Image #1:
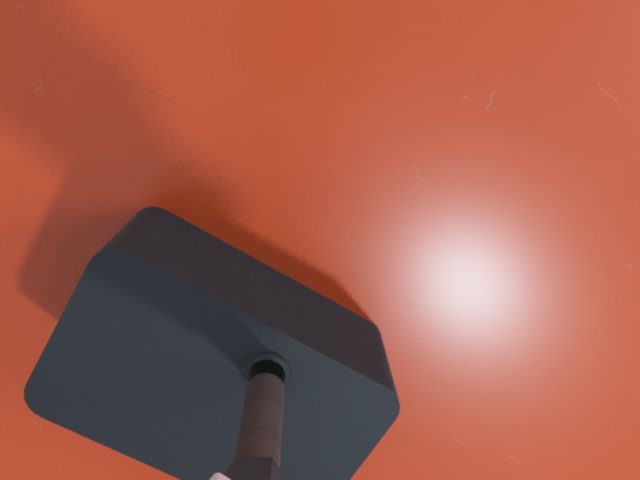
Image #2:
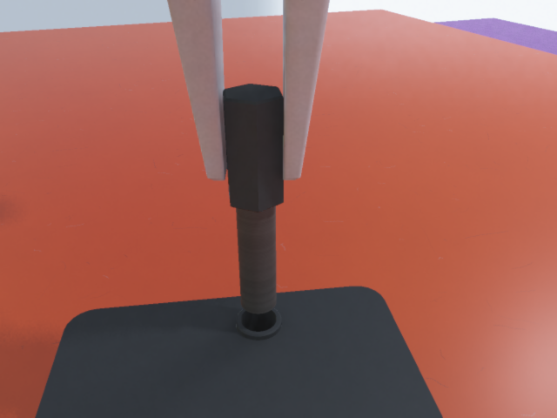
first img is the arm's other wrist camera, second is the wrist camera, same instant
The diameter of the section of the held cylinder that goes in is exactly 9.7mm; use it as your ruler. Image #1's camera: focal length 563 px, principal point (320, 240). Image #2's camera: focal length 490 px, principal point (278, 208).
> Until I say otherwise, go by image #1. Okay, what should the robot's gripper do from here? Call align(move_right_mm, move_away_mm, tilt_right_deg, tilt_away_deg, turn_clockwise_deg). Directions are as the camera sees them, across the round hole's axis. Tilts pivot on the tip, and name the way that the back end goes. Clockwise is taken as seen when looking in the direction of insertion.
align(-0.1, 0.0, 0, 0, 0)
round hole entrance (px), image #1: (266, 376)
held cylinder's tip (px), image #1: (265, 389)
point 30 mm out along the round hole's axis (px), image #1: (258, 453)
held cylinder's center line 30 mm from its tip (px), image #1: (255, 473)
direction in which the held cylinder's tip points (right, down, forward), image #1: [-0.02, -0.32, 0.95]
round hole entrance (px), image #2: (258, 318)
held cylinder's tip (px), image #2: (258, 301)
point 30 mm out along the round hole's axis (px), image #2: (256, 228)
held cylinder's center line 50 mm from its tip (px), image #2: (253, 128)
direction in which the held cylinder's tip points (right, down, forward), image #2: [0.00, 0.86, 0.50]
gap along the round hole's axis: 6.2 mm
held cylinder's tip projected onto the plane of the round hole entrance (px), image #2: (258, 318)
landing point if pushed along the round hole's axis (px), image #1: (267, 376)
